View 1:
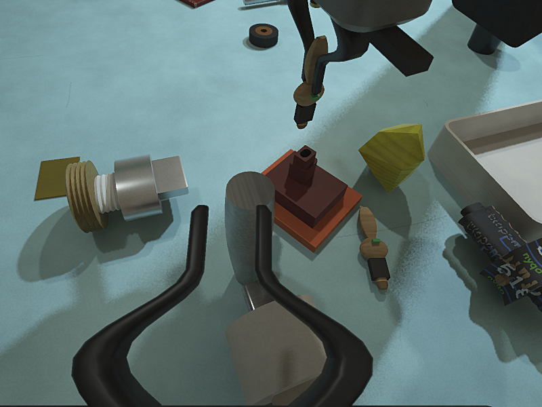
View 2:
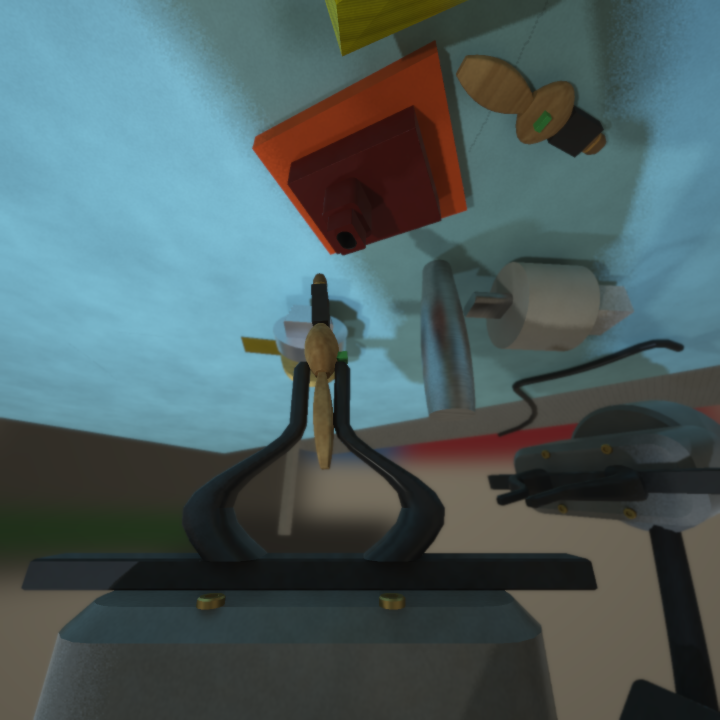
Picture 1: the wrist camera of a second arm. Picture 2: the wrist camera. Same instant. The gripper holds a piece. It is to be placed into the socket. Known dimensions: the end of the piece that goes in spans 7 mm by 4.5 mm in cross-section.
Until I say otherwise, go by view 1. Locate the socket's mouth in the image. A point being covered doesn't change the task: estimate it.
(305, 153)
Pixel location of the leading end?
(301, 127)
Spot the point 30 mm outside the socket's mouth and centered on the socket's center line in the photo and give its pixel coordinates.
(313, 116)
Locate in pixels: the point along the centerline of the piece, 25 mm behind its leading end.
(308, 96)
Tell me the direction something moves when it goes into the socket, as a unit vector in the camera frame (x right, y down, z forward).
[-0.07, 0.59, 0.81]
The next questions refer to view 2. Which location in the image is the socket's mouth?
(346, 240)
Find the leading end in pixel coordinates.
(320, 277)
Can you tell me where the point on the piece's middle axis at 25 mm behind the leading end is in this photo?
(321, 344)
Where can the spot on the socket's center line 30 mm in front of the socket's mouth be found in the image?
(343, 312)
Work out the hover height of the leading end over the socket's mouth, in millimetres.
16
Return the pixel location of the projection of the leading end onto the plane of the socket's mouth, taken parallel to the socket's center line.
(323, 242)
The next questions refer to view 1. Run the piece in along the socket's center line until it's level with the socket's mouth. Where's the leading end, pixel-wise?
(298, 145)
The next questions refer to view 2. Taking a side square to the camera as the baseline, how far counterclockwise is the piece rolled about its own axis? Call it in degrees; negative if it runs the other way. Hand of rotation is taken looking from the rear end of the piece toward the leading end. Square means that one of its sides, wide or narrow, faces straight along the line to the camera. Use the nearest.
5
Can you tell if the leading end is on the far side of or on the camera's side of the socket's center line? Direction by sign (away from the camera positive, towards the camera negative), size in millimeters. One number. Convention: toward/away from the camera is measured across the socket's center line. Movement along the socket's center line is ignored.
2
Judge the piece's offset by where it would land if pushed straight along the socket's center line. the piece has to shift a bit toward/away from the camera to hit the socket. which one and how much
toward, 2 mm
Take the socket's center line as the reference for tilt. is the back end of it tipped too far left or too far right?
right
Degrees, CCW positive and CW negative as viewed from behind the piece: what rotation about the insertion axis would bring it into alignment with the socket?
24°
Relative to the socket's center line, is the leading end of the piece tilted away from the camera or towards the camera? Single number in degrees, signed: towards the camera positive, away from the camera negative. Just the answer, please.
1
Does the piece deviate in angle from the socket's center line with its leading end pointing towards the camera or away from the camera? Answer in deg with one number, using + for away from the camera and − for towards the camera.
-1
